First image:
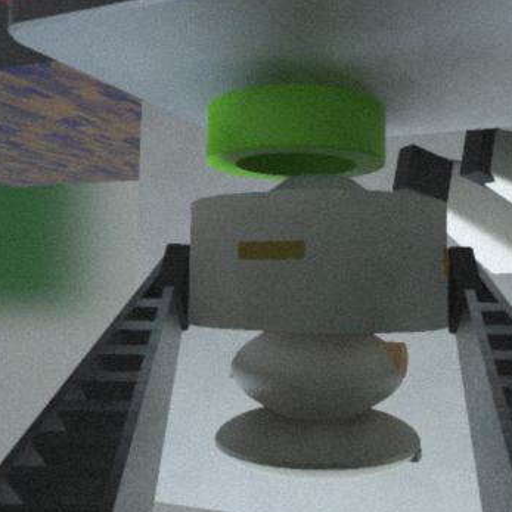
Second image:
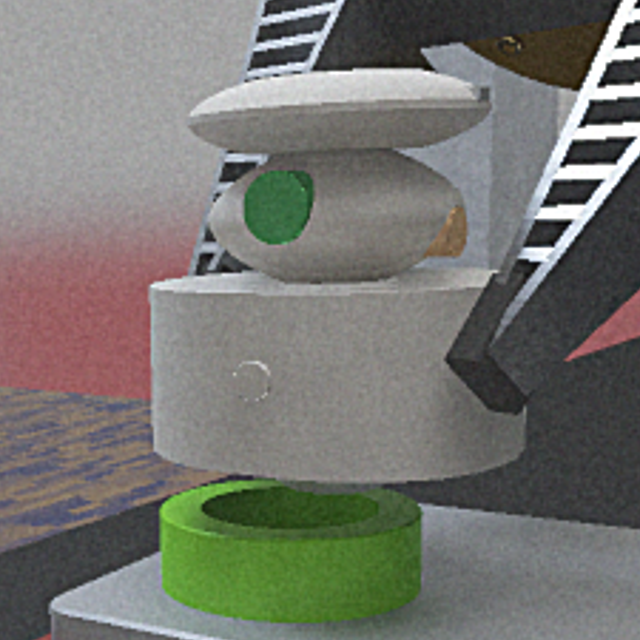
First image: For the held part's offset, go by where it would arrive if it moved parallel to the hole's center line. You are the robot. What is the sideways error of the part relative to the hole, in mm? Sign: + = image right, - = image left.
+5.5 mm

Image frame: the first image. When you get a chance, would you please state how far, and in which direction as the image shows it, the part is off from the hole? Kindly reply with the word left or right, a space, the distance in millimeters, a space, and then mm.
right 5.5 mm

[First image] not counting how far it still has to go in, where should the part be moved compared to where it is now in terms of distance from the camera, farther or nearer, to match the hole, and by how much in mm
farther, 4.6 mm
